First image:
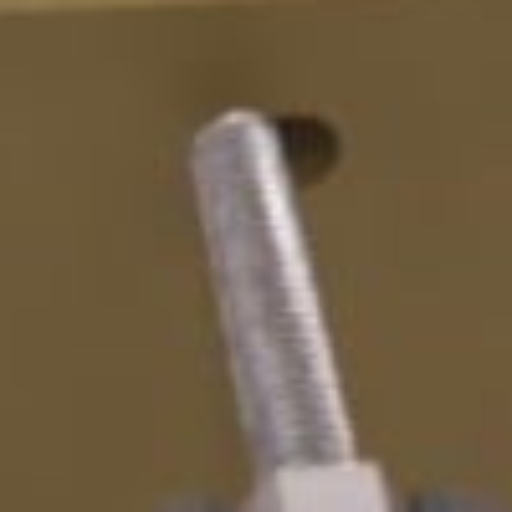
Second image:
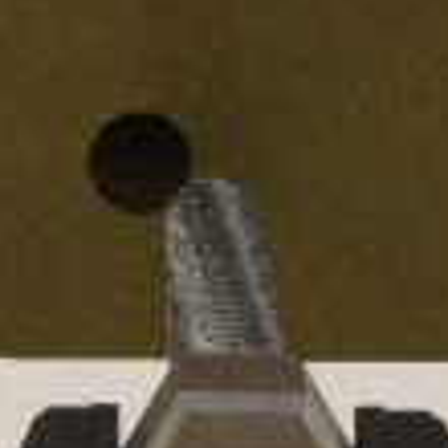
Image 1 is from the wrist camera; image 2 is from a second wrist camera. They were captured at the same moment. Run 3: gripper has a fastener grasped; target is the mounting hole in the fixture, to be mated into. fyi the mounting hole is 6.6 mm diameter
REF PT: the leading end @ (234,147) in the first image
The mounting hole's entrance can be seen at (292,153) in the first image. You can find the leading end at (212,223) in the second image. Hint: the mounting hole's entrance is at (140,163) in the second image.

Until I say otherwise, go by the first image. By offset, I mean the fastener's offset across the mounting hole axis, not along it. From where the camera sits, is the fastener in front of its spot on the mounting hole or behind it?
in front
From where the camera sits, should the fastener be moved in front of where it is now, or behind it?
behind
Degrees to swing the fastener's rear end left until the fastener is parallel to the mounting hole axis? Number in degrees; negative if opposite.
1
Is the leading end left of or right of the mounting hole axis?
left
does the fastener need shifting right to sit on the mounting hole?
yes
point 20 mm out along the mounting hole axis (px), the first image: (334,342)
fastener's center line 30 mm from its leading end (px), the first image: (301,451)
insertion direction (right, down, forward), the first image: [0.02, -0.71, 0.71]
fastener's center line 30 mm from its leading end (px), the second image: (232,405)
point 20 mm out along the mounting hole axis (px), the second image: (144,261)
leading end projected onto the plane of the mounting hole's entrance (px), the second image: (210,209)
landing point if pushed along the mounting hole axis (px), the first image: (229,121)
